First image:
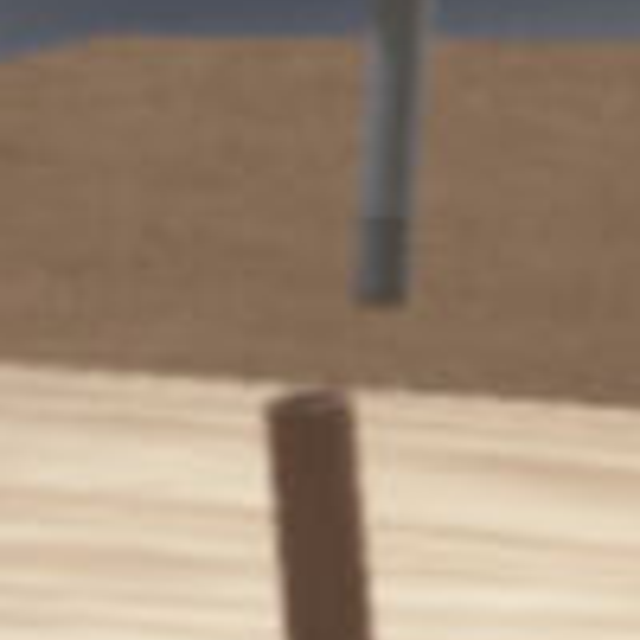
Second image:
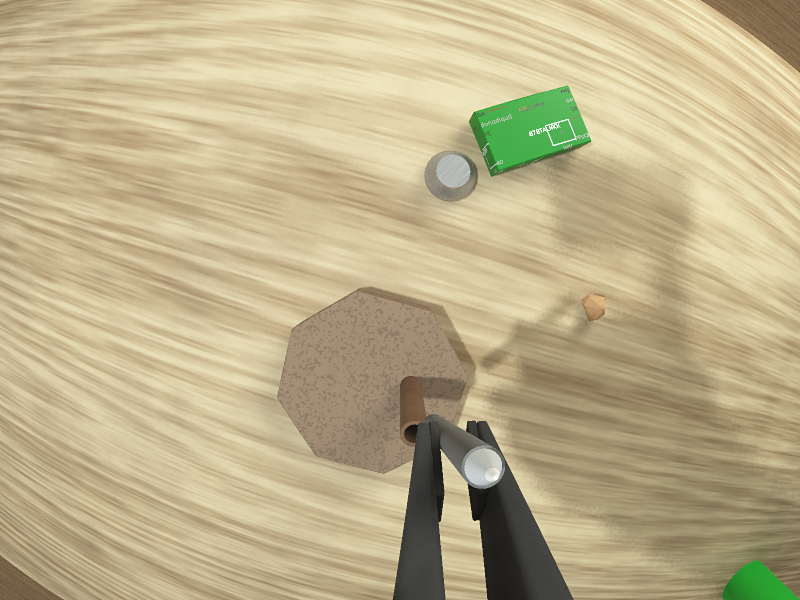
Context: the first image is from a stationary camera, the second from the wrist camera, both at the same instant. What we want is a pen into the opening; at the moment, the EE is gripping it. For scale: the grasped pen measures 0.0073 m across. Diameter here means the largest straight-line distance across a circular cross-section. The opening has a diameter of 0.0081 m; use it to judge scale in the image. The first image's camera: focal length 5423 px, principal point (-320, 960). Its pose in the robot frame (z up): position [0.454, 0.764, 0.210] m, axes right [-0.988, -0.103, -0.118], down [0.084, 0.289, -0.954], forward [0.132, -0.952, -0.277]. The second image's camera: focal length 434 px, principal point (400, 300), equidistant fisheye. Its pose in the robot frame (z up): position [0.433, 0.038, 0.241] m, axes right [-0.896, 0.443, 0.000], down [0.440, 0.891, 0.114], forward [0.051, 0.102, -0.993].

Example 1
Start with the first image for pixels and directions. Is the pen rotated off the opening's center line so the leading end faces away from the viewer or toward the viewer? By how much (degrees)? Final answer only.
Toward, 16°
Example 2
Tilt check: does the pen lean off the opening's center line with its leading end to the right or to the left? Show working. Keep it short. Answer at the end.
Leading end at (380, 304)
30 mm back along its center line: (397, 59)
If it were straight, that would be at (360, 60)
The difference has a component of 37.6 px to the right
At about 8.3 px/mm, that's 37.6 / 8.3 = 4.5 mm
Its back end leans asin(4.5 / 30) = 9° that way, so its leading end points to the left
Final answer: Left
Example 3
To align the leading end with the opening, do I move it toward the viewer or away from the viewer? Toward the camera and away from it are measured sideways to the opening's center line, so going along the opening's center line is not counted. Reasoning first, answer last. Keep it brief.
The first image: leading end at (380, 304), opening at (308, 397)
The second image: leading end at (433, 423), opening at (414, 434)
Let g be the gap along the axis, d the offset away from the first image's camera, and s the offset to the right in the first image
s ≈ 9.7 mm
In the first image it looks 10.4 mm out along the axis: 0.98 g + 0.19 d = 10.4
In the second image it looks -3.4 mm out along the axis: 0.41 g - 0.85 d - 0.34 s = -3.4
Solving: g = 9.7 mm, d = 4.8 mm
Final answer: Toward
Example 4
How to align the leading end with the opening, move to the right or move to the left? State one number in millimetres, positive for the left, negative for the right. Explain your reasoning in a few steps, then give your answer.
Leading end at (380, 304), opening at (308, 397)
Gap along the axis ≈ 9.7 mm
Pushed straight in, it lands at (387, 382)
Its miss has a component of 79.9 px to the right
Scale that way ≈ 8.22 px/mm
Offset = 79.9 / 8.22 = 9.7 mm
Final answer: +9.7
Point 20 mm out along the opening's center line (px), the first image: (294, 235)
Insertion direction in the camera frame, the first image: [0.12, 0.95, 0.28]
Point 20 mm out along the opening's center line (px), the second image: (416, 457)
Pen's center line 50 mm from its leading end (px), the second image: (451, 439)
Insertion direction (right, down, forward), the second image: [0.00, -0.11, 0.99]
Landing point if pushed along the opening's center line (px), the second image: (431, 413)
